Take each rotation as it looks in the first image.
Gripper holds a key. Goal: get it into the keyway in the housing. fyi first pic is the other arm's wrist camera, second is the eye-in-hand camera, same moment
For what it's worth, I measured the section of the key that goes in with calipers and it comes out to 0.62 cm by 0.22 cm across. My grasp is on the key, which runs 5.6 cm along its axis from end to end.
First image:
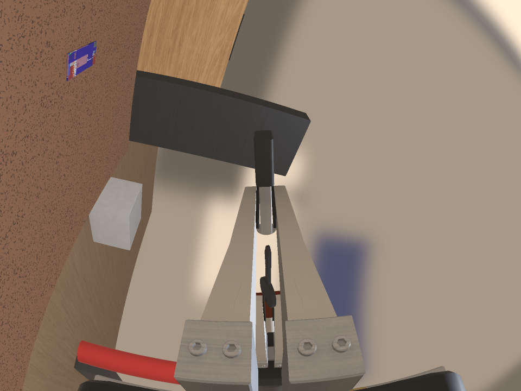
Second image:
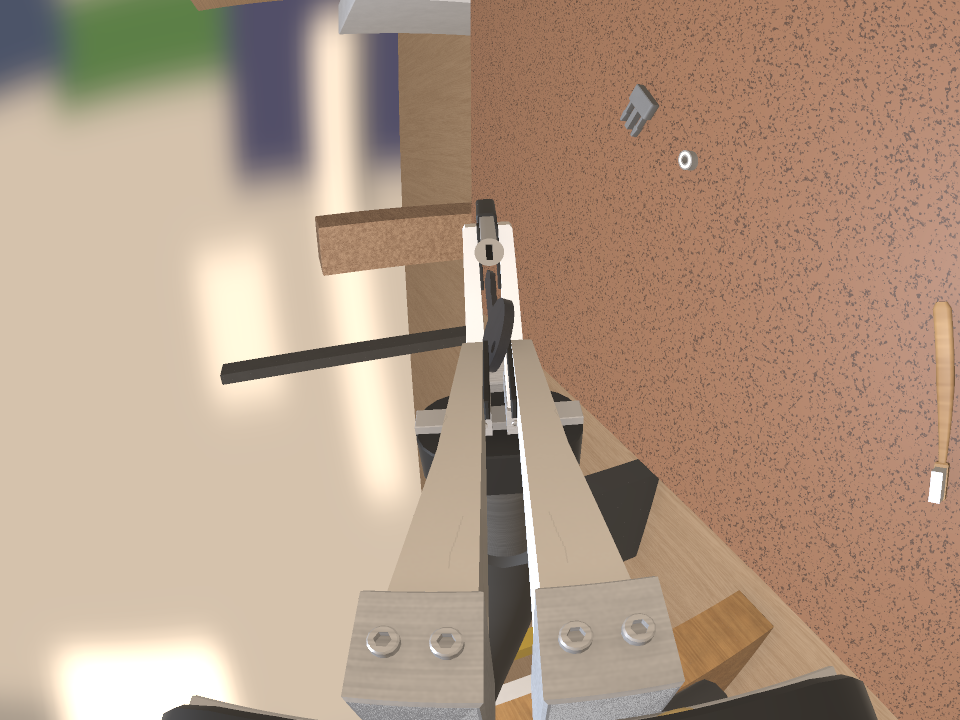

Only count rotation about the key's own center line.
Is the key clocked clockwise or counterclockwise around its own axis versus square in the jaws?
Counterclockwise
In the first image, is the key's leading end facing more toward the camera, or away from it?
Toward
